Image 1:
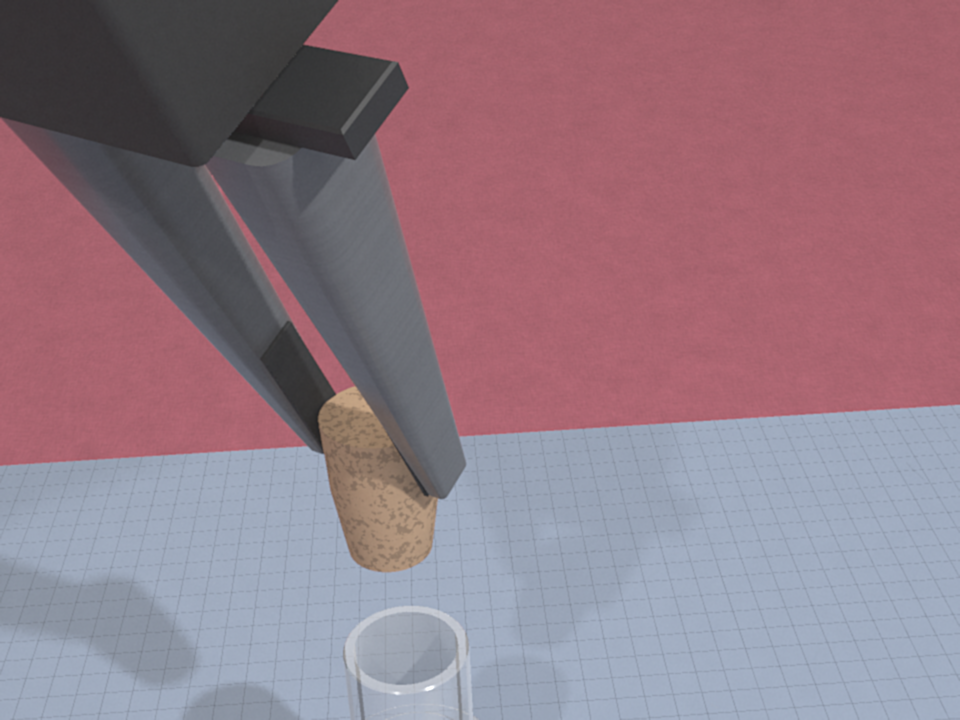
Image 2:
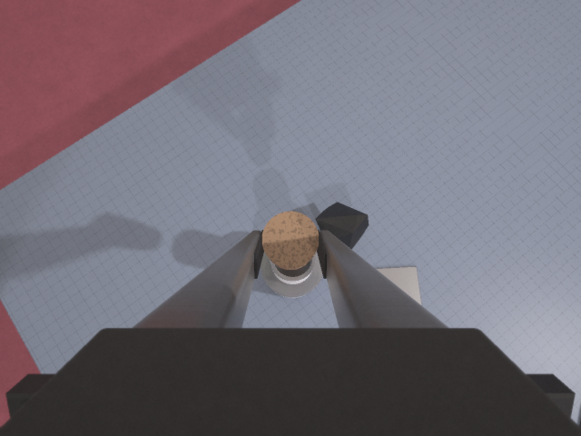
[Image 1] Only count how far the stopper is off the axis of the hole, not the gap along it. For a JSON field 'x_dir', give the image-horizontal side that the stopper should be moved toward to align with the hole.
right
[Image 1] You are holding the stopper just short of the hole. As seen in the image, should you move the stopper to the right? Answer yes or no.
Yes
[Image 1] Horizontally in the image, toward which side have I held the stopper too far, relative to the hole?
The left.
